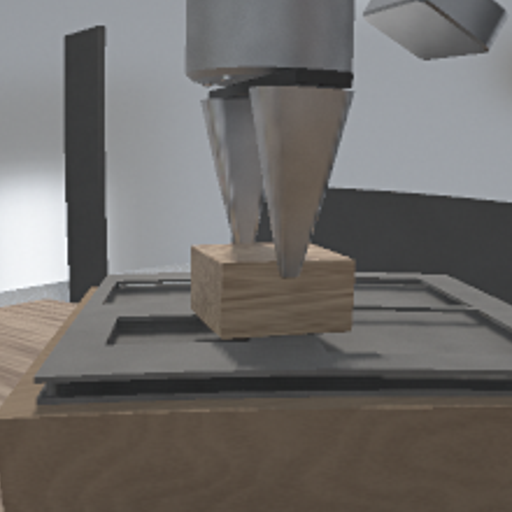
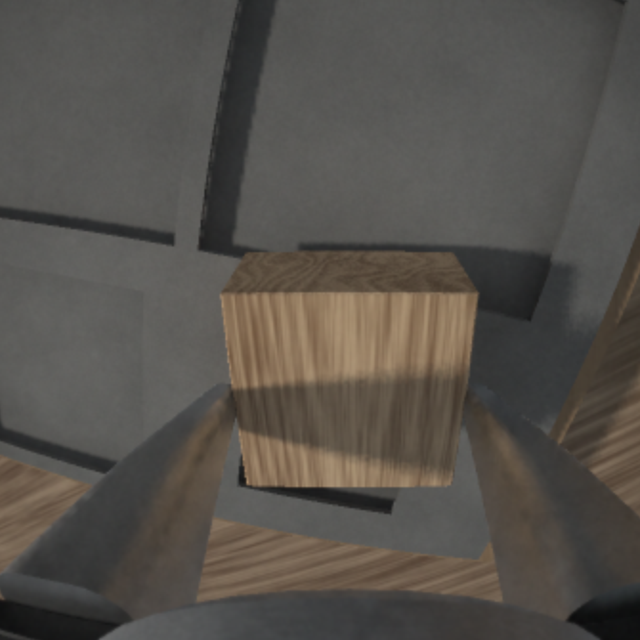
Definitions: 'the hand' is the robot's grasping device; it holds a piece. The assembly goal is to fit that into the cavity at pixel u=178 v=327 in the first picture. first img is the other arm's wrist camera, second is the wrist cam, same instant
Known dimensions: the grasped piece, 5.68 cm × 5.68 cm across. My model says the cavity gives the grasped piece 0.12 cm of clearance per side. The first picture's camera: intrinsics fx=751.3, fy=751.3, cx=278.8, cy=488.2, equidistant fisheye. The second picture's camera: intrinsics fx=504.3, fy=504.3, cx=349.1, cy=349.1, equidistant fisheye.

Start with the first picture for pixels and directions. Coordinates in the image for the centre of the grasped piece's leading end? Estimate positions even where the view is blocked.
x=267, y=320
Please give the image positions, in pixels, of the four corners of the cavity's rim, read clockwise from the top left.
x=117, y=317, x=241, y=313, x=250, y=341, x=104, y=345
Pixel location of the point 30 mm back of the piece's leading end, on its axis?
x=268, y=254
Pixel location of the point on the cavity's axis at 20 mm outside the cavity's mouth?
x=177, y=283
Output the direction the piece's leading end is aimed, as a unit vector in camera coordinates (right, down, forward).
[-0.02, 0.90, 0.44]
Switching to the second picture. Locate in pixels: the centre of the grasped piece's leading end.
x=349, y=343
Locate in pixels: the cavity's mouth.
x=329, y=442
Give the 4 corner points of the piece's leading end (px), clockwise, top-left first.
x=246, y=252, x=452, y=252, x=436, y=420, x=262, y=420
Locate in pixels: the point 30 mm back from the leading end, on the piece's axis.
x=349, y=400
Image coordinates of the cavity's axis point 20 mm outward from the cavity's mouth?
x=325, y=481
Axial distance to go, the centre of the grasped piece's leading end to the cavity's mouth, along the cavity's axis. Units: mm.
2 mm
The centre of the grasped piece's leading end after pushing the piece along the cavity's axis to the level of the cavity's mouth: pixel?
x=349, y=339
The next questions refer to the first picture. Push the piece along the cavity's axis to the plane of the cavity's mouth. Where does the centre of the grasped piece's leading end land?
x=267, y=325
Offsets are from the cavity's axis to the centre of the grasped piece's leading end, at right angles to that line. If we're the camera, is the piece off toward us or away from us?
away from us
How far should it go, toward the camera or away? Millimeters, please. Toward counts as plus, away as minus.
+3 mm
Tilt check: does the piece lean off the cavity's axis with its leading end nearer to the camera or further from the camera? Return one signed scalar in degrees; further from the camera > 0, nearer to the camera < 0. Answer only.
2
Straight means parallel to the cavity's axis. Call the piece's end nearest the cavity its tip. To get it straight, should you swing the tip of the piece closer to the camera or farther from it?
closer
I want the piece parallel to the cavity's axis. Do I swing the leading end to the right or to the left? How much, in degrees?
0 degrees
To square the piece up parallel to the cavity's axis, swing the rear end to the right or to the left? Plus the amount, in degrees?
0 degrees
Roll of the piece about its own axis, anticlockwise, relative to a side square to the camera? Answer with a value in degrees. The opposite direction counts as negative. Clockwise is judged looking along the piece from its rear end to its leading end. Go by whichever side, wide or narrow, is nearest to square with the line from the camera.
18
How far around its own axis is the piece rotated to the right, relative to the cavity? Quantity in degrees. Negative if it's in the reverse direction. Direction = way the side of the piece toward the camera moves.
12
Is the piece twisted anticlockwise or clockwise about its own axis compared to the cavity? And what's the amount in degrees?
anticlockwise, 12 degrees
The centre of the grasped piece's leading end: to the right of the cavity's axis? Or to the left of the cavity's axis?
right
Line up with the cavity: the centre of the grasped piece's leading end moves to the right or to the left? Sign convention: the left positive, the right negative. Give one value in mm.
39
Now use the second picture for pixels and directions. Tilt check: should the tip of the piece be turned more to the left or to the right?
right
